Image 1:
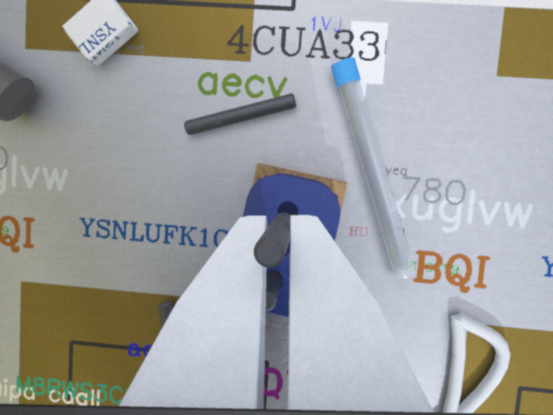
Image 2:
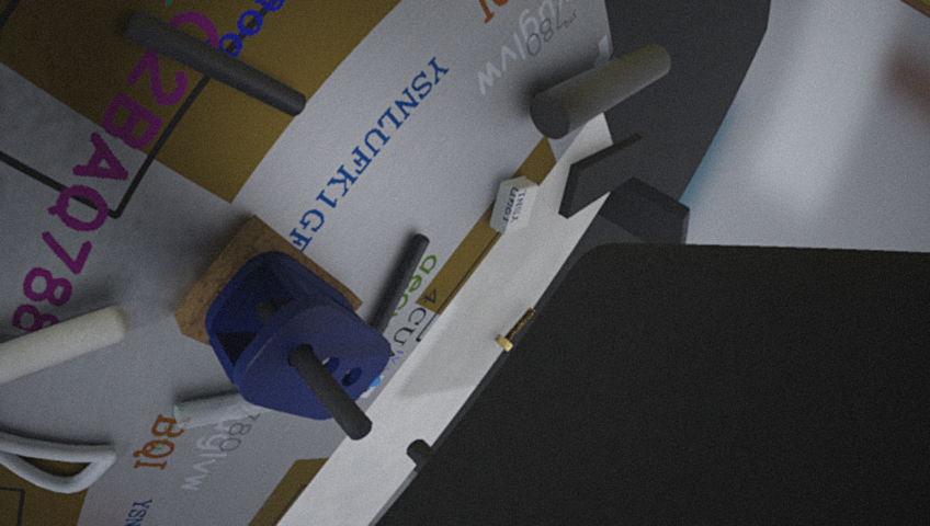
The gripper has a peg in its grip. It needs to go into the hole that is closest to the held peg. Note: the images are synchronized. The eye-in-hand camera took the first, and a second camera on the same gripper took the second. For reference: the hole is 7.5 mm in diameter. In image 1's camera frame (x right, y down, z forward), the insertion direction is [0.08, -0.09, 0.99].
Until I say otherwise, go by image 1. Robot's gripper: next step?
It's lined up and straight, so guide it straight in.
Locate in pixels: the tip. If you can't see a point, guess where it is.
[283, 222]
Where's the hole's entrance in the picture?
[287, 211]
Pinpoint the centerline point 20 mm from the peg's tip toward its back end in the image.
[278, 232]
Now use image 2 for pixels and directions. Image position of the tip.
[412, 444]
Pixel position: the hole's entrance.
[352, 377]
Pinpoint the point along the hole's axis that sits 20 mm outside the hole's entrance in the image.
[394, 424]
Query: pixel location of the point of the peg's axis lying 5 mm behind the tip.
[425, 457]
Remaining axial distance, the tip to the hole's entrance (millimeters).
28.0 mm
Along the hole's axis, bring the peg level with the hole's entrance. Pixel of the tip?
[350, 377]
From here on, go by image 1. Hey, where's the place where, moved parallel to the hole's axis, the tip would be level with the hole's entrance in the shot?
[288, 212]
